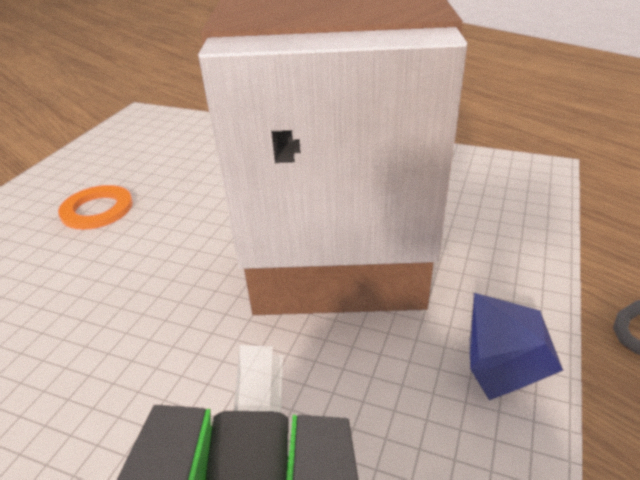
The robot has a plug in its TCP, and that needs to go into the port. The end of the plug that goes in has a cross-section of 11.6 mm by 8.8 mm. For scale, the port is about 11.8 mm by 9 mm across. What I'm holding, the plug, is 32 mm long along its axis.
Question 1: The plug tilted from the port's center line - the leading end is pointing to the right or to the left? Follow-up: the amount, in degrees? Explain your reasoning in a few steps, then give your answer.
Leading end at (256, 360)
20 mm back along its center line: (249, 455)
If it were straight, that would be at (245, 448)
The difference has a component of 5.1 px to the right
At about 5.52 px/mm, that's 5.1 / 5.52 = 0.9 mm
Its tail end leans asin(0.9 / 20) = 3° that way, so its leading end points to the left
So: left, 3°
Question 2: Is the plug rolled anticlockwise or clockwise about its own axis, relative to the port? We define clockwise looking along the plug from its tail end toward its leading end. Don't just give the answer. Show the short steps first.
Across its leading end, its midline runs from (235, 360) to (277, 361)
Matched to the port, that would run from (235, 361) to (277, 359)
So it's rolled about 8° clockwise
So: clockwise
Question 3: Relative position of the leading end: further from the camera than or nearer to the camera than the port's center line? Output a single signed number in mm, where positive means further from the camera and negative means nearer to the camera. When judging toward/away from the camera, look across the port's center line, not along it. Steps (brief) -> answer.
Leading end at (256, 360), port at (283, 147)
Gap along the axis ≈ 81.9 mm
Pushed straight in, it lands at (280, 166)
Its miss has a component of 19.5 px further from the camera
Scale that way ≈ 2.69 px/mm
Offset = 19.5 / 2.69 = 7.2 mm
So: 7.2
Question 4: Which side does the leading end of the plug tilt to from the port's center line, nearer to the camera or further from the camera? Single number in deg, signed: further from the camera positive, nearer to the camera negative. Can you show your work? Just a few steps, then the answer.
Leading end at (256, 360)
20 mm back along its center line: (249, 455)
If it were straight, that would be at (245, 448)
The difference has a component of 7.8 px further from the camera
At about 2.93 px/mm, that's 7.8 / 2.93 = 2.7 mm
Its tail end leans asin(2.7 / 20) = 8° that way, so its leading end points nearer to the camera
So: -8
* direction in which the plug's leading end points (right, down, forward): [-0.03, -0.73, 0.69]
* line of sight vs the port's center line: 28°
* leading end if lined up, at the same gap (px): (260, 337)
